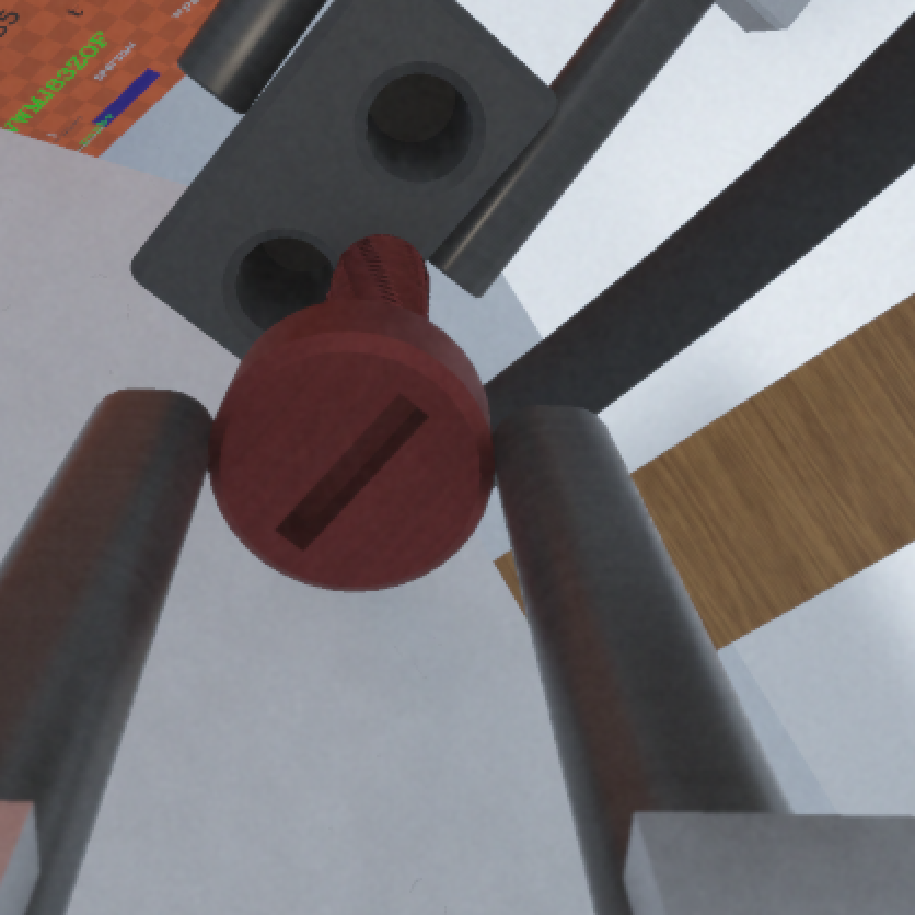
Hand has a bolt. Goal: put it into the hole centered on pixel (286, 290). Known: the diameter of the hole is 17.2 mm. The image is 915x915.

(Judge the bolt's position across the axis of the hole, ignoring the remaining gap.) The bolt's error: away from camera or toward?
Toward the camera.
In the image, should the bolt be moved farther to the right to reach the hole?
No
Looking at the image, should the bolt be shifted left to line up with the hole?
Yes
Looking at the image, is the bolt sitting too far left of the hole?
No
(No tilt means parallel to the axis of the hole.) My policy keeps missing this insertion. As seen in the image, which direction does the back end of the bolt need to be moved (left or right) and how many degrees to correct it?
Right, 3 degrees
